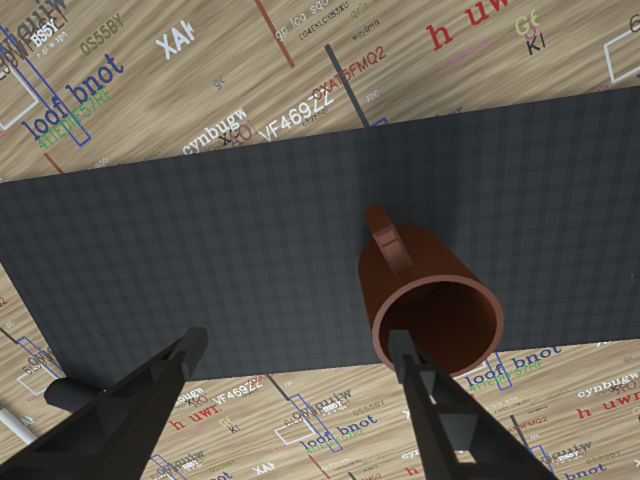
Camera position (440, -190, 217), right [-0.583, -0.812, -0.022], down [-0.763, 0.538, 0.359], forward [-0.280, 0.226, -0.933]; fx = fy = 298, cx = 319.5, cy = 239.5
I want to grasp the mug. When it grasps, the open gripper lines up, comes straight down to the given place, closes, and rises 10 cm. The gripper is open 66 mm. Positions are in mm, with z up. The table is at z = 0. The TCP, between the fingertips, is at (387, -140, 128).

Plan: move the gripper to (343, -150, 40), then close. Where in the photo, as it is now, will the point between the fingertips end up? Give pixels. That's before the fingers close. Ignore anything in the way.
(362, 287)

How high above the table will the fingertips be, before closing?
40 mm

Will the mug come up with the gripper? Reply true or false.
true

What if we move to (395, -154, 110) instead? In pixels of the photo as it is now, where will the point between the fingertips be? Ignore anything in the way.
(318, 279)

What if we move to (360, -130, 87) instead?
(321, 329)

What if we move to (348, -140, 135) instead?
(358, 419)

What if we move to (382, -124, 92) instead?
(285, 310)

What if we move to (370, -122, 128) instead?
(288, 387)

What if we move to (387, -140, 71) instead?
(307, 267)

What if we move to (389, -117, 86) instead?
(267, 300)

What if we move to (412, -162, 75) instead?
(314, 210)
